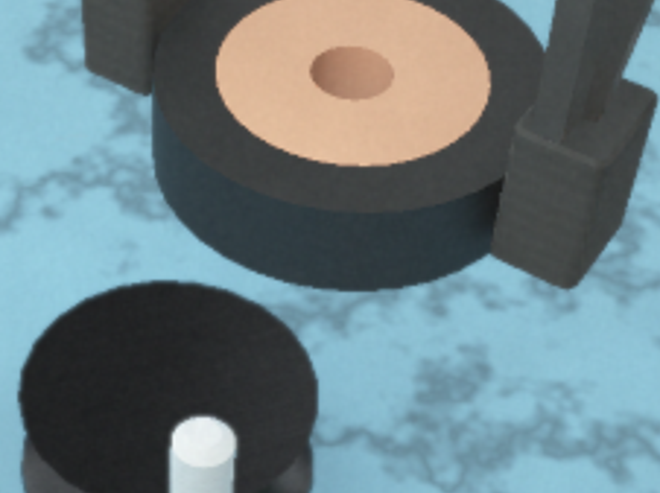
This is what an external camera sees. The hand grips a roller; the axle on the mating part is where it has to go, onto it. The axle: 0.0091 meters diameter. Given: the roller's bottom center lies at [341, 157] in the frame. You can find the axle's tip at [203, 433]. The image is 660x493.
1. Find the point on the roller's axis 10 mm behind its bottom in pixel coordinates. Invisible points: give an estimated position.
[349, 92]

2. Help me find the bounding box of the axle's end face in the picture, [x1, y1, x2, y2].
[186, 419, 221, 447]

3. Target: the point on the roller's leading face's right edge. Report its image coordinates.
[534, 170]

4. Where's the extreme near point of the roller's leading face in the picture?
[335, 295]

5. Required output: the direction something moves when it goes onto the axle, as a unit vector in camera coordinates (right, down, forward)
[0.03, 0.65, 0.76]

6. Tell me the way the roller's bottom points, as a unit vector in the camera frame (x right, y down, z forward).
[0.03, 0.65, 0.76]

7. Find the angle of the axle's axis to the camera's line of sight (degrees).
38

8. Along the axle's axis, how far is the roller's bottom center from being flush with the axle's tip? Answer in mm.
53.9 mm

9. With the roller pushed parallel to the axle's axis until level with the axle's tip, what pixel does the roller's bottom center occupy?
[307, 436]

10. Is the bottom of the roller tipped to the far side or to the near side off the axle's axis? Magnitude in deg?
0 degrees

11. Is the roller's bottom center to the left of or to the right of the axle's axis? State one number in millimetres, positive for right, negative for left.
14.7

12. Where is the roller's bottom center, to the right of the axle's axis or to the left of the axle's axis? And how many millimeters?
14.7 mm right

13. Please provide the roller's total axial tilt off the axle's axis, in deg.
0
